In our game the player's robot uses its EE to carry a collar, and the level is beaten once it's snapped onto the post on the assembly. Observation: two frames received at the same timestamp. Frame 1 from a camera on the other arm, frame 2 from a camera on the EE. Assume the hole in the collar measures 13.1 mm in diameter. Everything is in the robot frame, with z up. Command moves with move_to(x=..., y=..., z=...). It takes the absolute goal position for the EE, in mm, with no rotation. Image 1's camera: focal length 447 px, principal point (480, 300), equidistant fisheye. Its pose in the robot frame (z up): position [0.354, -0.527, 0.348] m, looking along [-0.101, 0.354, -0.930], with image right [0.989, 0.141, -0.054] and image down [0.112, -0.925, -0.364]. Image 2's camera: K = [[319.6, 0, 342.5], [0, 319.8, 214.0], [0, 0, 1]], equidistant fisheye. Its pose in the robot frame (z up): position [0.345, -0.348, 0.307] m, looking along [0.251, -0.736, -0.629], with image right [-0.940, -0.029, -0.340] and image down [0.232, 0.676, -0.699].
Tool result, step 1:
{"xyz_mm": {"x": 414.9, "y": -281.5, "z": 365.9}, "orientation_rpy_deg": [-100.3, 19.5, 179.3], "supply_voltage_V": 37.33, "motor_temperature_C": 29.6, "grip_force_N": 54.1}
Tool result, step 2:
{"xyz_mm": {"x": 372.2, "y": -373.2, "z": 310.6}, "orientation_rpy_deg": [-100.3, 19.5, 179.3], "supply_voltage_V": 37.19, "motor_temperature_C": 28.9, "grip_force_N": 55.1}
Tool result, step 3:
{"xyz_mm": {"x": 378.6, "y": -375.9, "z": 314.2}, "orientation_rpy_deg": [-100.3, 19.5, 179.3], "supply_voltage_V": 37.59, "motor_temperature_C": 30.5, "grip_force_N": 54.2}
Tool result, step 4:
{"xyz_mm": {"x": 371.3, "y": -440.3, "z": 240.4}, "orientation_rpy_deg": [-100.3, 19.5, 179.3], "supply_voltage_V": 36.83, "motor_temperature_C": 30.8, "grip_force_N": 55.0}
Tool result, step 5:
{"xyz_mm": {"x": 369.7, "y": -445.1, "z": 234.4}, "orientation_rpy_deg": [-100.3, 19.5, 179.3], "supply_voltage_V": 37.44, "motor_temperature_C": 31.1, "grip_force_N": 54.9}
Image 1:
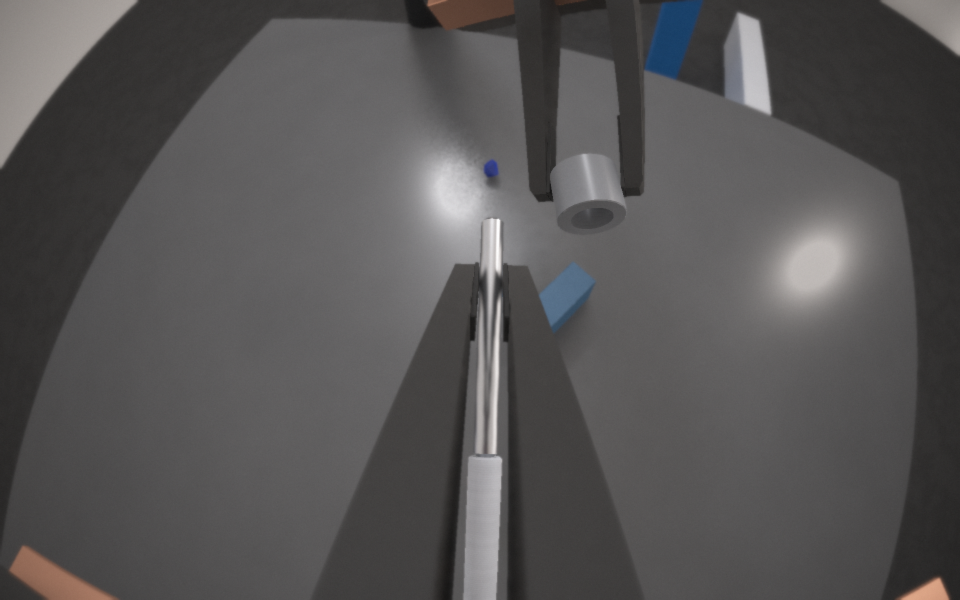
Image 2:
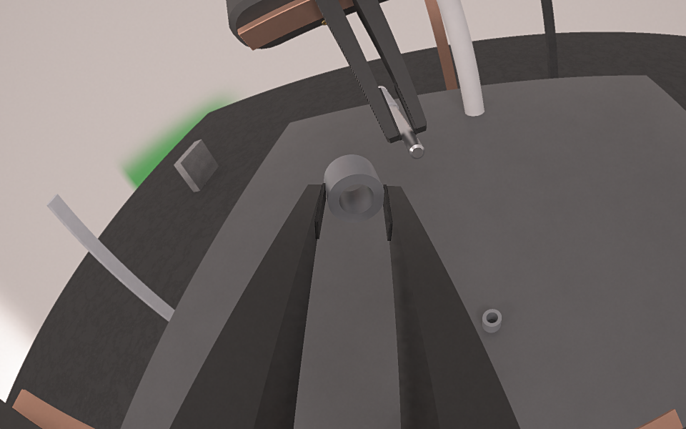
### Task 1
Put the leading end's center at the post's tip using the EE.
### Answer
move_to(x=340.3, y=-449.6, z=234.7)
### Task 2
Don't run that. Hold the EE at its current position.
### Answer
move_to(x=369.7, y=-445.1, z=234.4)
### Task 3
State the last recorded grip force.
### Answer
54.9 N
